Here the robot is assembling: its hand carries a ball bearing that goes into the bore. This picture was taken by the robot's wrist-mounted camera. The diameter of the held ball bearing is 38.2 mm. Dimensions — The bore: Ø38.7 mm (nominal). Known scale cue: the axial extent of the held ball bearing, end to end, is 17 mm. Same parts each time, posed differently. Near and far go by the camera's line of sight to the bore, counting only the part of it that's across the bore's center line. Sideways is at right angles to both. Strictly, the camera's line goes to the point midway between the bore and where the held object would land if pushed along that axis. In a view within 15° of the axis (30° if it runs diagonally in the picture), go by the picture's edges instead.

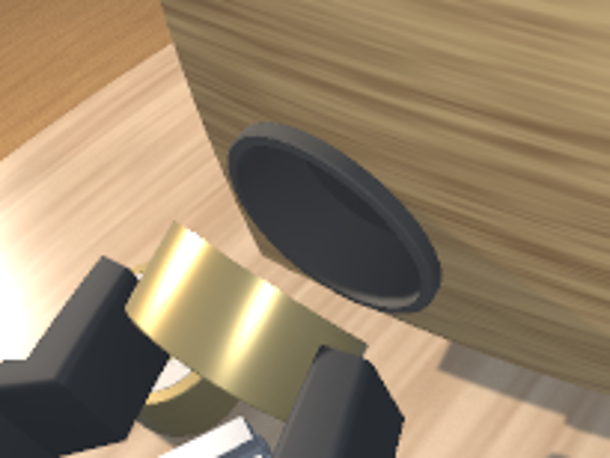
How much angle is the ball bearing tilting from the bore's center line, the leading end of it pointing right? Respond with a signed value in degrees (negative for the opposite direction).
-7
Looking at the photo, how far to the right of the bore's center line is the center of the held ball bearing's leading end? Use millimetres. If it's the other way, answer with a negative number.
-2.2
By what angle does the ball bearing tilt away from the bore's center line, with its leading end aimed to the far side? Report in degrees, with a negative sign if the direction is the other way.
-17
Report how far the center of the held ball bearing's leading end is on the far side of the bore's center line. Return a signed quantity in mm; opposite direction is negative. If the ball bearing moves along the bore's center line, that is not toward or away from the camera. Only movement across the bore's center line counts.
3.6

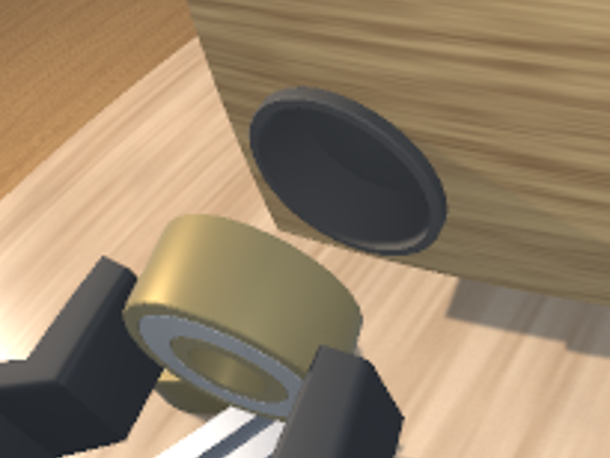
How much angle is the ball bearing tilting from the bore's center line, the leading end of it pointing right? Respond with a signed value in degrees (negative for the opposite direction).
-7
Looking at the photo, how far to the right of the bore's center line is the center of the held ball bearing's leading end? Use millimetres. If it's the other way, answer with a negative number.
-3.4

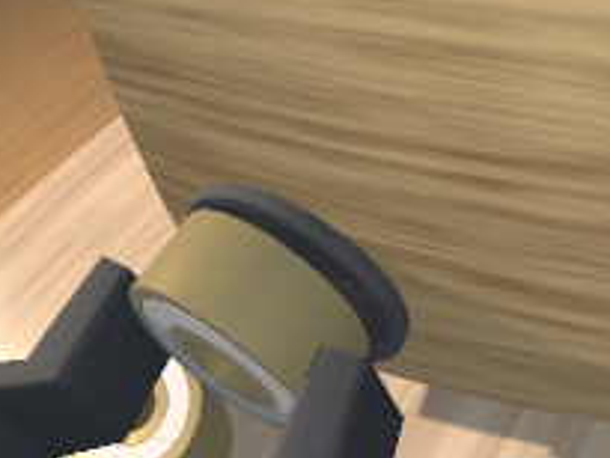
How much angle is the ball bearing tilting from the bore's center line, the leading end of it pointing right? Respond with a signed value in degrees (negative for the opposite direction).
3
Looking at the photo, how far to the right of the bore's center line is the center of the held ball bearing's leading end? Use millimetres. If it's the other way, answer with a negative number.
-2.1
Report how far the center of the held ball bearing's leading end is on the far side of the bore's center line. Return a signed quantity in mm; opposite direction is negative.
1.9

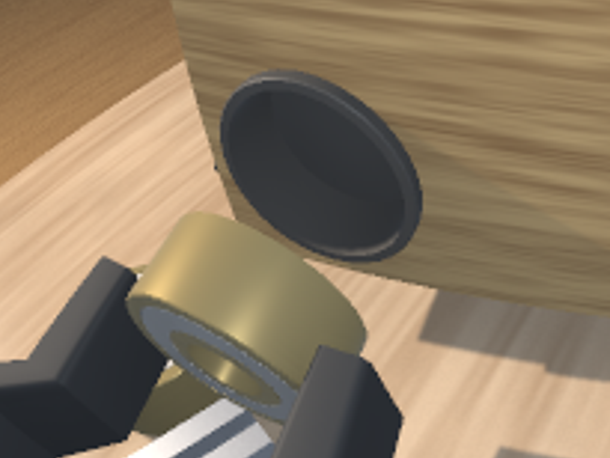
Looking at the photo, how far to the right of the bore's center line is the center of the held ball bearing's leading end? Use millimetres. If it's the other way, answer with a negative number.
4.4
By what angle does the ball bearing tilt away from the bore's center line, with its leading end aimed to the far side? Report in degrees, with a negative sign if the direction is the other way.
-7
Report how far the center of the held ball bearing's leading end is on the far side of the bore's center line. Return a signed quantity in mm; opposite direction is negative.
5.1

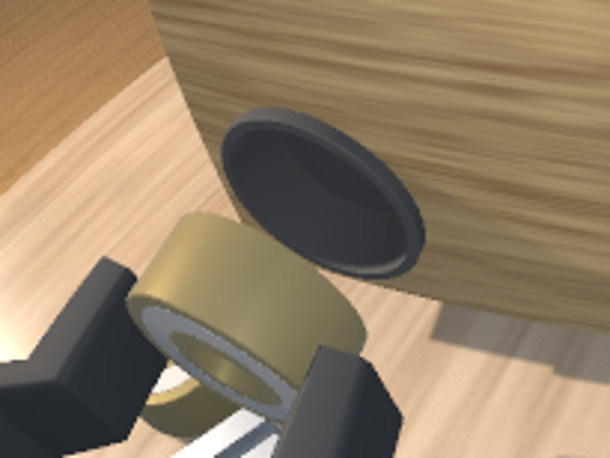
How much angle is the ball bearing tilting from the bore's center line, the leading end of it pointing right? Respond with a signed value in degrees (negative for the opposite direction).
0
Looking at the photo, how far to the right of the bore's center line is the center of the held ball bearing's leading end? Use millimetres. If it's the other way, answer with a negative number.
0.0
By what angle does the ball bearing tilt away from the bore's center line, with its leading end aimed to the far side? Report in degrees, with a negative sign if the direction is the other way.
0
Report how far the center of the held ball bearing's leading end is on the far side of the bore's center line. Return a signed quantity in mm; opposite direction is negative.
0.0

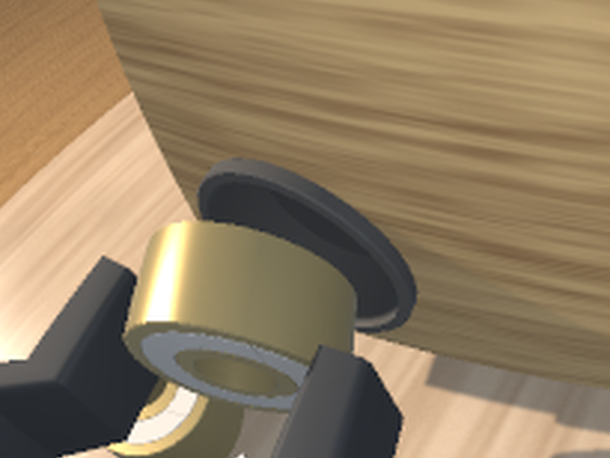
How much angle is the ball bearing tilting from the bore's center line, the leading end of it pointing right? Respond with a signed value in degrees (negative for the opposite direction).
-17
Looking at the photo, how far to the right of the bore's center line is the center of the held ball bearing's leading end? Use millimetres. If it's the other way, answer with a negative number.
-5.3

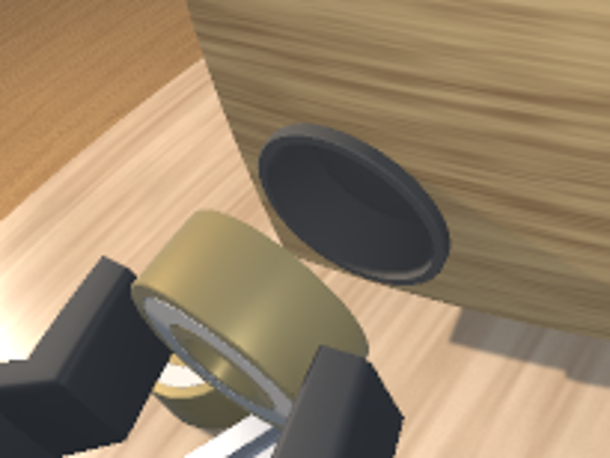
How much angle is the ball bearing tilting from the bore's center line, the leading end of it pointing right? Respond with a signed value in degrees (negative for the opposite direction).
4
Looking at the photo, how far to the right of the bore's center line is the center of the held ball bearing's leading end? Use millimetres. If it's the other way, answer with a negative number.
-4.1
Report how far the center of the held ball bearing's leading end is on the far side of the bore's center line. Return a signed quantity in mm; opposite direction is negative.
-6.8
